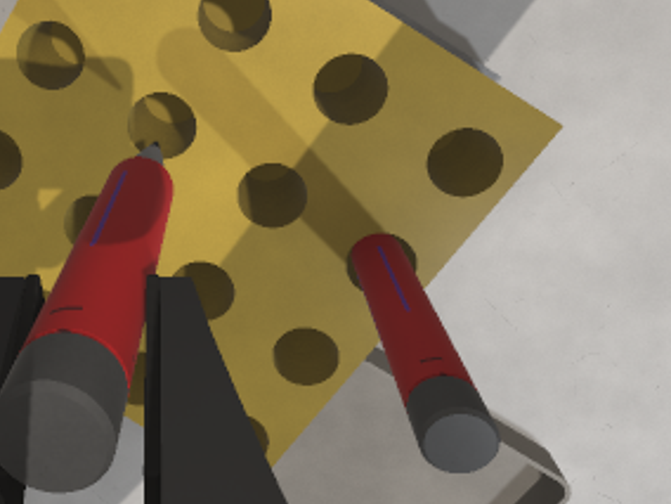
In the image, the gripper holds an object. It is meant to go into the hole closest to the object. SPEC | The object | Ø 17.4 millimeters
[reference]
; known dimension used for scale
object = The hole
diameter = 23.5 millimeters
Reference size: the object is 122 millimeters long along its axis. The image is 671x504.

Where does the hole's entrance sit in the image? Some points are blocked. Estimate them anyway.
(161, 126)
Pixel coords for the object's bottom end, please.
(156, 143)
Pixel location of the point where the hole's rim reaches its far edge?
(150, 157)
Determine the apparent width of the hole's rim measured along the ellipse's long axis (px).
70
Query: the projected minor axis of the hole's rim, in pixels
66
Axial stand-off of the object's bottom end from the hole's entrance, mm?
Hard to tell at this size: roughly 0 to 22 mm. A closer look would help.
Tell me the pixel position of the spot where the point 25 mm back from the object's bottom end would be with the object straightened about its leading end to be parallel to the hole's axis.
(145, 172)
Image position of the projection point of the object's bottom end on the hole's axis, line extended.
(156, 140)
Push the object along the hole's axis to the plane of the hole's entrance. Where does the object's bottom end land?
(161, 128)
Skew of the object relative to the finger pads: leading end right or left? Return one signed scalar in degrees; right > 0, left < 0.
7
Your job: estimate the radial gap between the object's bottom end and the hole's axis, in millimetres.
0.9
